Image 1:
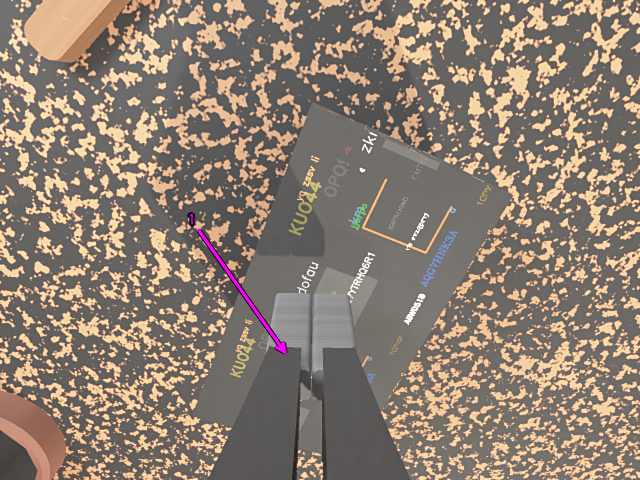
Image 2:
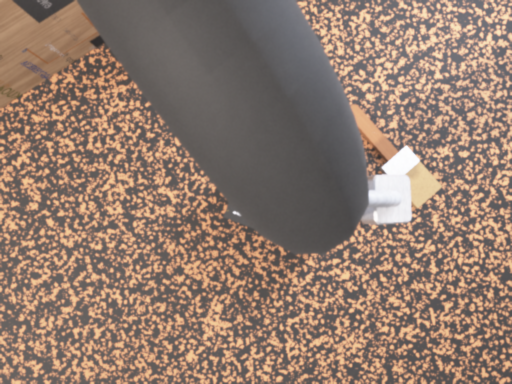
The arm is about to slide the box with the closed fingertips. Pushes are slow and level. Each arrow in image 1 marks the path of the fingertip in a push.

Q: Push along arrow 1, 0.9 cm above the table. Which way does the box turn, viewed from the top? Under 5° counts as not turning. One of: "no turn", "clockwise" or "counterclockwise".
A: counterclockwise
